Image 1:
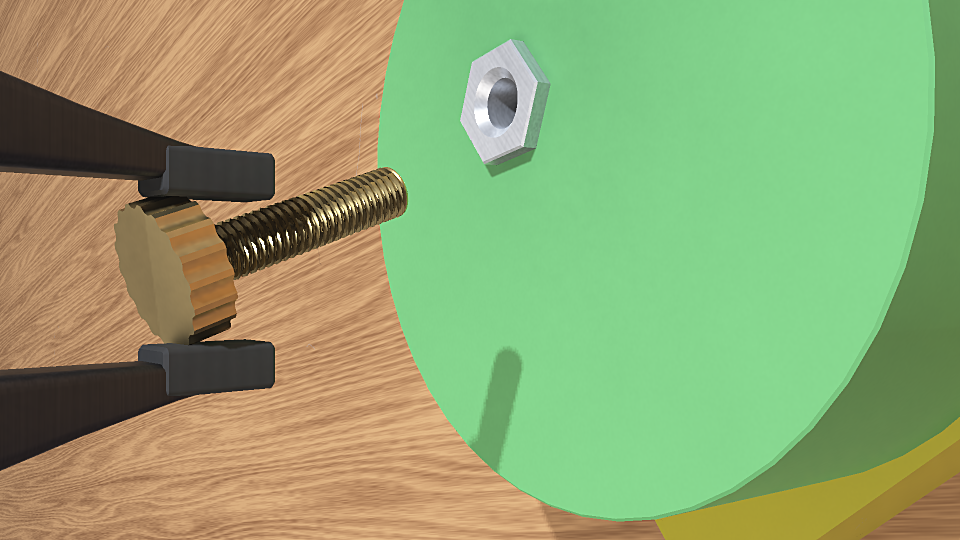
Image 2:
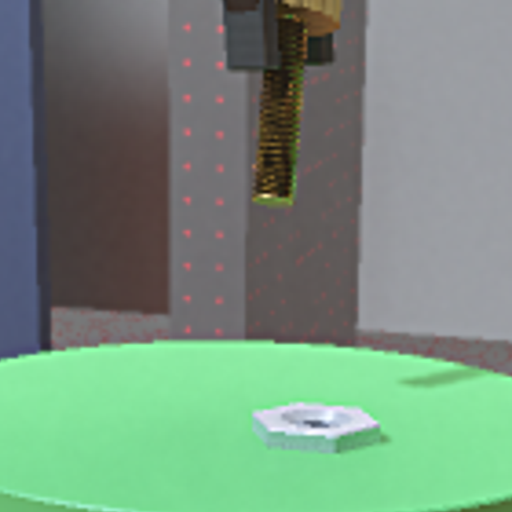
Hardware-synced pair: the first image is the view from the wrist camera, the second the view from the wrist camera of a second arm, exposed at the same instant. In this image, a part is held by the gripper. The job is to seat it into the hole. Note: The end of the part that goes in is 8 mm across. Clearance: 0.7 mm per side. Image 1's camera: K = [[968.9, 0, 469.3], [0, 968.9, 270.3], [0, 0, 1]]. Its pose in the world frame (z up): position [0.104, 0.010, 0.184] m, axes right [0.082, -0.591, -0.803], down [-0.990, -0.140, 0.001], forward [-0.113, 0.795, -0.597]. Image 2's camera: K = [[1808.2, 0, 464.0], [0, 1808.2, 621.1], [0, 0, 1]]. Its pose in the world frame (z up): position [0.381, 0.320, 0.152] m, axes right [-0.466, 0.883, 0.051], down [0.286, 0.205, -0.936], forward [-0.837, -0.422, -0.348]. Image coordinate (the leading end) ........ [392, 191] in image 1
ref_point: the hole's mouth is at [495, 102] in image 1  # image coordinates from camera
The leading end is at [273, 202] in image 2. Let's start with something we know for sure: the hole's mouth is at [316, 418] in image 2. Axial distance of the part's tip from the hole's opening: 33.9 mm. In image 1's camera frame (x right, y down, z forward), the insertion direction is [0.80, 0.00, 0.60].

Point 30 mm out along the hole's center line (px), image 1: [353, 84]
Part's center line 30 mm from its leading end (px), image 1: [217, 254]
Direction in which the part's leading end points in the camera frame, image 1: [0.71, -0.33, 0.63]
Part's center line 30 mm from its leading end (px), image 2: [286, 38]
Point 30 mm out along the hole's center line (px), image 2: [320, 247]
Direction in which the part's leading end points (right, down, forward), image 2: [-0.08, 1.00, 0.02]
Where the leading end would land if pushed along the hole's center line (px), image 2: [270, 384]
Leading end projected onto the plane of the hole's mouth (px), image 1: [561, 200]

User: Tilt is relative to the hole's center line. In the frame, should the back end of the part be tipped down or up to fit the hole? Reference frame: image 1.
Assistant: up

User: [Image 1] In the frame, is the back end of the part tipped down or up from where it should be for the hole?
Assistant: down

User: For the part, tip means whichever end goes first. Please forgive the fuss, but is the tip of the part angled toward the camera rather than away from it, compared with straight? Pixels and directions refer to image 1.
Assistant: No

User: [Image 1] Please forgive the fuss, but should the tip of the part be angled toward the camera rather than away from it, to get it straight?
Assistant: Yes

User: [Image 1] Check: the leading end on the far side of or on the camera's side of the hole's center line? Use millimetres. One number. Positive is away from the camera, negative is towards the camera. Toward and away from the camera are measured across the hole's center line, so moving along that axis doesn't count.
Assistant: -21.0

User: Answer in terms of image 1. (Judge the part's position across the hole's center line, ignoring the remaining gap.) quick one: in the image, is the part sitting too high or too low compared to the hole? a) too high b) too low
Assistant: b

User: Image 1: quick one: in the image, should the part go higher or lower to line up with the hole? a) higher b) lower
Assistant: a

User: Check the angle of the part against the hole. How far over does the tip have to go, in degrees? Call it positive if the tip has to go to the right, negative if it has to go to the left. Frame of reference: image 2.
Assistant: +3°

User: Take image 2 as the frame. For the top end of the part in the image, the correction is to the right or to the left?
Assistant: left
